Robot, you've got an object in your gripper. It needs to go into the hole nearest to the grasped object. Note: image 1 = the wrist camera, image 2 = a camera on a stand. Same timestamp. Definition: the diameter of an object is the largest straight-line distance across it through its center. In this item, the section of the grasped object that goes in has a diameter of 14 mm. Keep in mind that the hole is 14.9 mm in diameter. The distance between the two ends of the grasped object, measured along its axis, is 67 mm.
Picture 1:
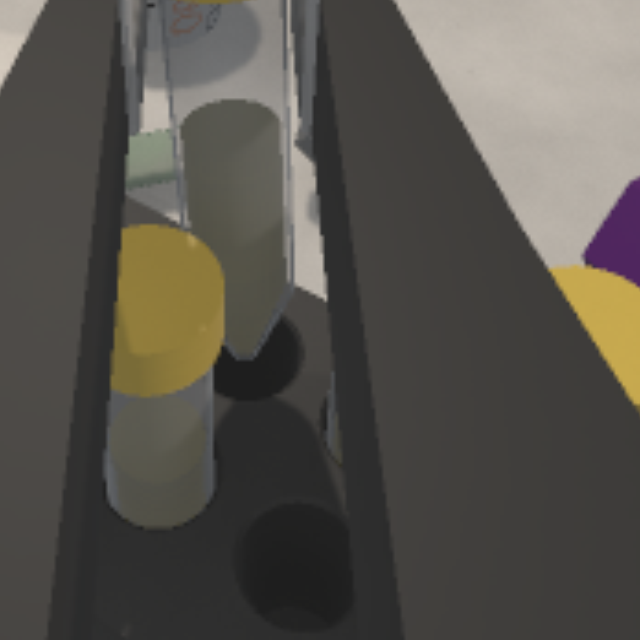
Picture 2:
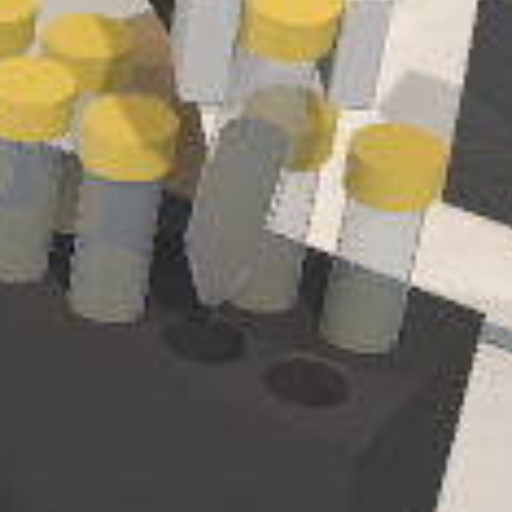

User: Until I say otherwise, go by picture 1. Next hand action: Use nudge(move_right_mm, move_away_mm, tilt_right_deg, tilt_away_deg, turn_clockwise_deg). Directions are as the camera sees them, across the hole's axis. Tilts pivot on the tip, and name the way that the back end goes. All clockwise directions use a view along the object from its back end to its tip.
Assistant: nudge(0.3, 3.7, 3, -8, 0)
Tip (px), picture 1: (244, 350)
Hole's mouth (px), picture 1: (246, 350)
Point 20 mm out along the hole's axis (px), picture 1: (247, 258)
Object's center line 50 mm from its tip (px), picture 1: (224, 36)
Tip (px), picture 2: (209, 301)
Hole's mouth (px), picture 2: (205, 337)
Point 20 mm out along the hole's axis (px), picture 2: (221, 243)
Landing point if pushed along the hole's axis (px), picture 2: (205, 326)
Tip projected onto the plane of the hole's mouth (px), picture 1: (244, 374)
